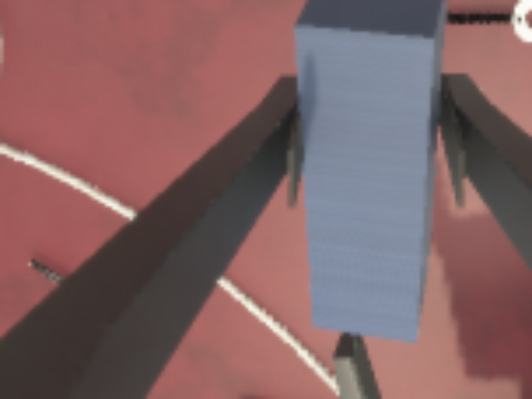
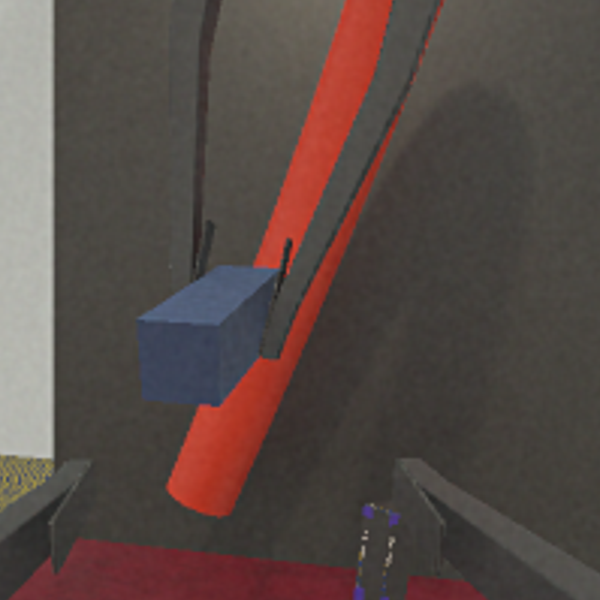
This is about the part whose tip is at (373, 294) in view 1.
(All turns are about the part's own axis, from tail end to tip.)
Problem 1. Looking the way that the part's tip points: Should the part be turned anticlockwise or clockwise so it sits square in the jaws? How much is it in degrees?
10 degrees anticlockwise
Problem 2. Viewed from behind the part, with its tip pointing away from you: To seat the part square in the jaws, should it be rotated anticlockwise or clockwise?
anticlockwise
